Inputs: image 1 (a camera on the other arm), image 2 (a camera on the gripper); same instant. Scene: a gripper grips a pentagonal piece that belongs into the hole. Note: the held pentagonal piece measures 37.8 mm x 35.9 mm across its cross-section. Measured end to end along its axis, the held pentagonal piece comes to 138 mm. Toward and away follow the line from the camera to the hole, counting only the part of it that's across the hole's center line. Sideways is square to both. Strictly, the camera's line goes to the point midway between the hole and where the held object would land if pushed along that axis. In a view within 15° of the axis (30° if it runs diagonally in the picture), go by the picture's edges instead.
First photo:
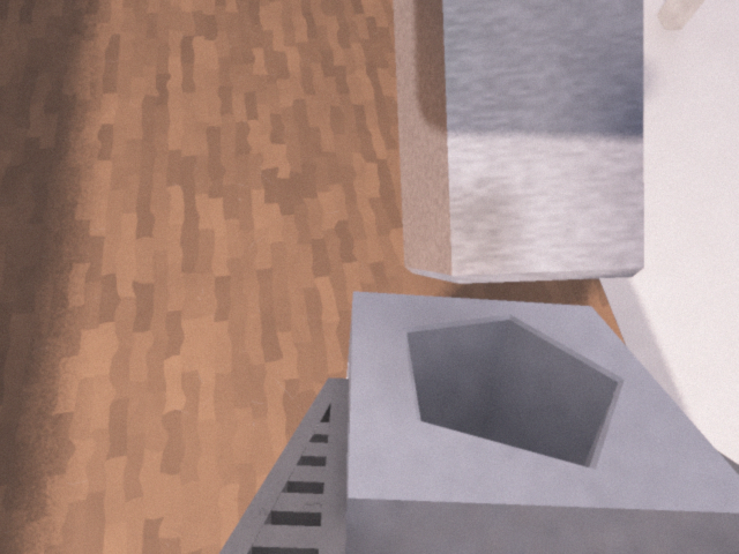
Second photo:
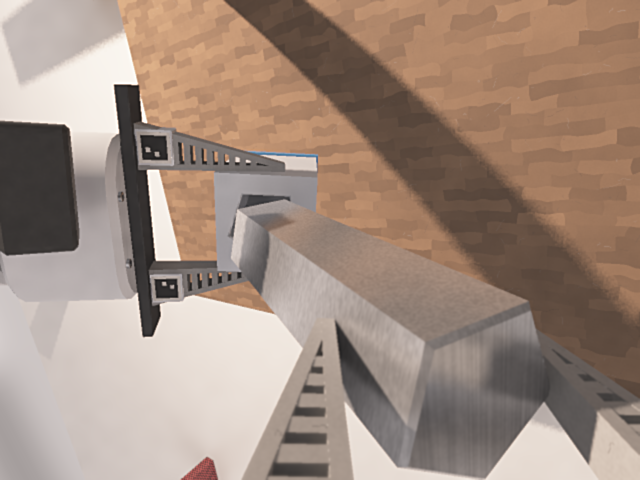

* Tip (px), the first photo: (520, 271)
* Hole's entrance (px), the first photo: (506, 372)
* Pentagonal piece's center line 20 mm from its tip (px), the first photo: (517, 145)
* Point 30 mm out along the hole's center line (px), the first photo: (550, 208)
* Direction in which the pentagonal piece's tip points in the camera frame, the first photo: [0.05, 1.00, 0.08]
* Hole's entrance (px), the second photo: (265, 226)
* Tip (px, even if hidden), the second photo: (266, 236)
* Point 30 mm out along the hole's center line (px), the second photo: (258, 246)
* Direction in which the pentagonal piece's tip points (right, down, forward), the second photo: [-0.41, -0.23, 0.88]
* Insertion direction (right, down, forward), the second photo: [-0.02, -0.35, 0.94]
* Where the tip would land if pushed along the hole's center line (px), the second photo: (269, 224)
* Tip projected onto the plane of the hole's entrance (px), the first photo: (496, 364)
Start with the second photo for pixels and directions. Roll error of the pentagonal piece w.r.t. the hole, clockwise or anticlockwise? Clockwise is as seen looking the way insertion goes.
Anticlockwise
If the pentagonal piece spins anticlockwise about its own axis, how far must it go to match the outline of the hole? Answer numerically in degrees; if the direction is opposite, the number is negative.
-10
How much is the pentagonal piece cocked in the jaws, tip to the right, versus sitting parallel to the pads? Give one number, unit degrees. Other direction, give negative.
-22
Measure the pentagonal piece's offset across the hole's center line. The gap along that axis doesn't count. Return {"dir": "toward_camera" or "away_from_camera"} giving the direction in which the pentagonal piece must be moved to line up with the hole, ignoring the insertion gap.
{"dir": "away_from_camera"}
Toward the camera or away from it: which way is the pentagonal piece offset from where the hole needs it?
Toward
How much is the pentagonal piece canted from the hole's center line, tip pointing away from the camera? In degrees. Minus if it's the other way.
13
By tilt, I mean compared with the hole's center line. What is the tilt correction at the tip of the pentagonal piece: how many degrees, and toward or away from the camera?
13° toward the camera
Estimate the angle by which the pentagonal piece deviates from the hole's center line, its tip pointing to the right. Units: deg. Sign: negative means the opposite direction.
-19
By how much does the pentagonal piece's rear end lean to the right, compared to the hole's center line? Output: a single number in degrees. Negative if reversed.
19
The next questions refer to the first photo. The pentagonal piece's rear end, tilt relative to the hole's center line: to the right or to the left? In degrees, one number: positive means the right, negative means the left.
-15
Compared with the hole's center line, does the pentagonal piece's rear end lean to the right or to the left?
Left
